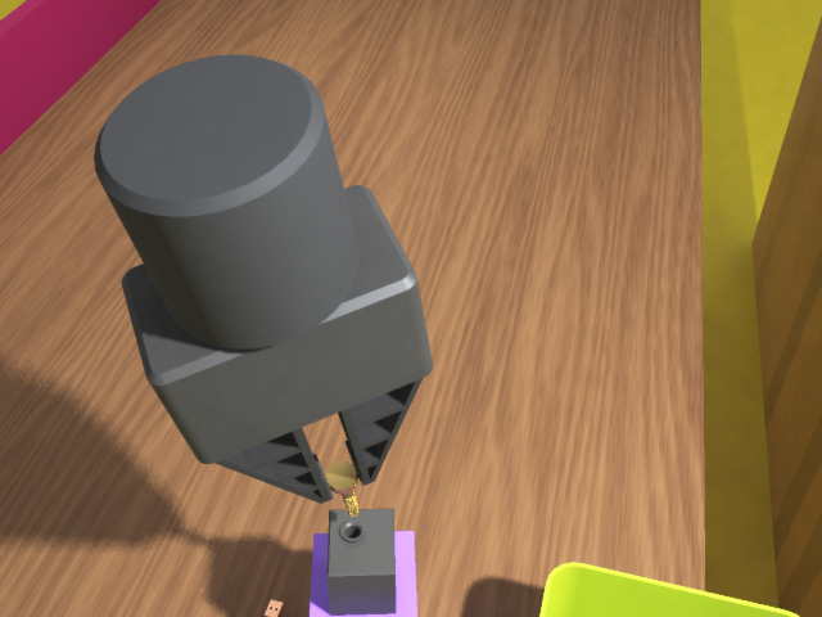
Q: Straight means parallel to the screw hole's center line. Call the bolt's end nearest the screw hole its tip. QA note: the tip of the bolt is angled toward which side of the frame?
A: Right
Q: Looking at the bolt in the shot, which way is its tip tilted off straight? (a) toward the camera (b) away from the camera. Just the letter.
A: b
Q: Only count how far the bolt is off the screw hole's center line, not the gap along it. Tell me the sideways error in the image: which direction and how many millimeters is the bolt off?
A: Right, 1.0 mm
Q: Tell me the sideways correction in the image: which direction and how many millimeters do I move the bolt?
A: Left, 1.0 mm
